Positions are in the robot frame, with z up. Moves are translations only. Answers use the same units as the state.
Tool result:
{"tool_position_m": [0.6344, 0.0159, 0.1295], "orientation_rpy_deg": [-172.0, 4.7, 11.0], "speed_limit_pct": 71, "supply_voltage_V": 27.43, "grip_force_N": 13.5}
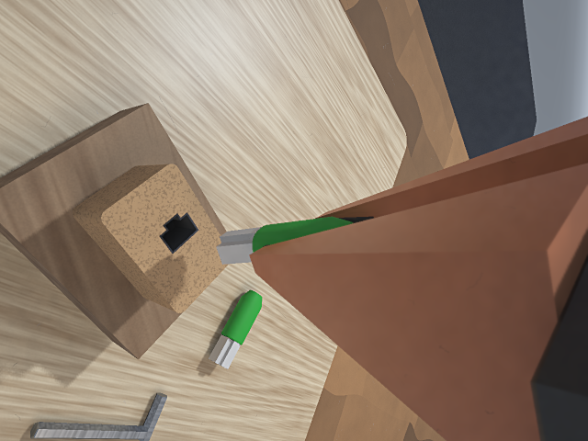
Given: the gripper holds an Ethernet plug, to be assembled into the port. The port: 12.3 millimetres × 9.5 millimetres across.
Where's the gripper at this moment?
[0.6344, 0.0159, 0.1295]
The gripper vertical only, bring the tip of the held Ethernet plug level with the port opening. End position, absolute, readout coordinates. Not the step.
[0.6344, 0.0159, 0.1123]
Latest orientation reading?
[-172.0, 4.7, 11.0]
